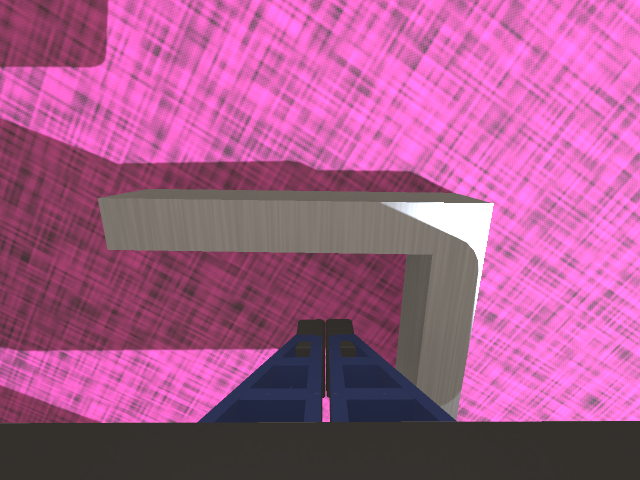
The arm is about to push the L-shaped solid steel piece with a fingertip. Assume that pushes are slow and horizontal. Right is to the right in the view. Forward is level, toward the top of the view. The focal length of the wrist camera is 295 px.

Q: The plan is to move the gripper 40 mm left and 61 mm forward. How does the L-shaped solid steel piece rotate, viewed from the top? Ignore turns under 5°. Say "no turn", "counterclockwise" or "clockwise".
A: clockwise

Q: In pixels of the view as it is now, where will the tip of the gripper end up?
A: [201, 179]

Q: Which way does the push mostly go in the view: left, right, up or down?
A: up

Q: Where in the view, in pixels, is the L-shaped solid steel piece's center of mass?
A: [360, 287]

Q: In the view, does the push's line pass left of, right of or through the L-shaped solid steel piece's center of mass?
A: Left of it
